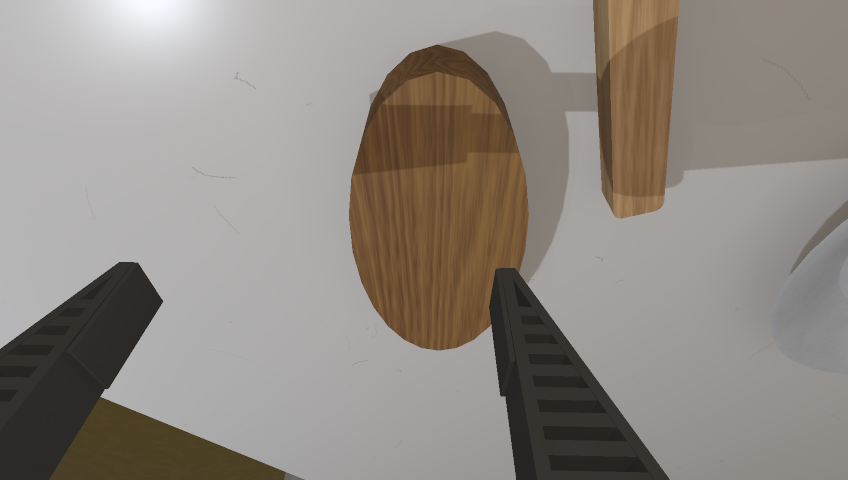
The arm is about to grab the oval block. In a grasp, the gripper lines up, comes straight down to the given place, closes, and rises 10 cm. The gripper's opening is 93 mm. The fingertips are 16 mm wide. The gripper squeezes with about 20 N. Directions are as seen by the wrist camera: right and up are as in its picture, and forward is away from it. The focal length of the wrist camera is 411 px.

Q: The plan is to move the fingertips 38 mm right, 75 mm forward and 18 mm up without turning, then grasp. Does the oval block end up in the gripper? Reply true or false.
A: true

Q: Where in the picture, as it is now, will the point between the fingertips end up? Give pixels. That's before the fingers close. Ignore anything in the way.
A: (445, 227)

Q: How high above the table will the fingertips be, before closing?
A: 13 mm
